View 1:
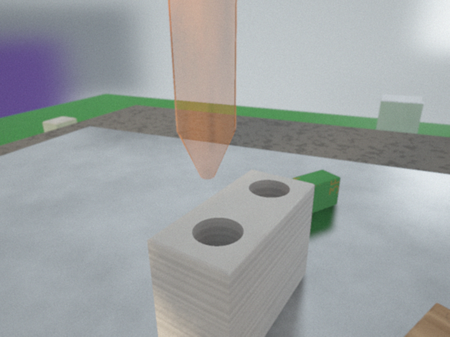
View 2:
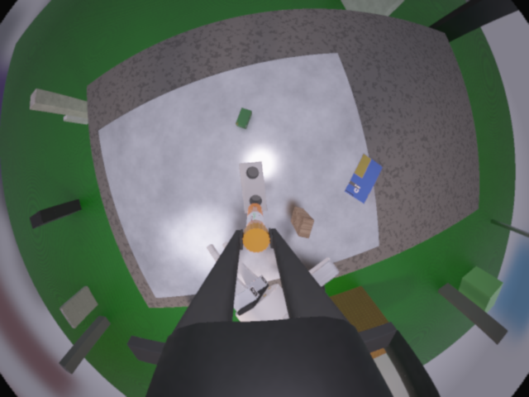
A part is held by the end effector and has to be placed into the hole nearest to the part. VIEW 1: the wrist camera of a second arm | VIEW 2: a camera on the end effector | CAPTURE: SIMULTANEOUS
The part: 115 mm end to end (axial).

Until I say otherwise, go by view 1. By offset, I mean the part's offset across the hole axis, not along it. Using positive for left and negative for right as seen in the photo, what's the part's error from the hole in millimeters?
+3.2 mm
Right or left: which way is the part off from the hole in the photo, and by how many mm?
Left, 3.2 mm
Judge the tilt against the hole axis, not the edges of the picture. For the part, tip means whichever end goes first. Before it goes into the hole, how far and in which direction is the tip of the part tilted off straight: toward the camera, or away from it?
3° away from the camera
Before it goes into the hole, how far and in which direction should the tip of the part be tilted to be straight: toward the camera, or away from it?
3° toward the camera
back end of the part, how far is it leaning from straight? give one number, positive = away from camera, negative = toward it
-3°
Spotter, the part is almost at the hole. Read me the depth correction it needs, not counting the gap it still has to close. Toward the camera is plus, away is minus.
-2.3 mm
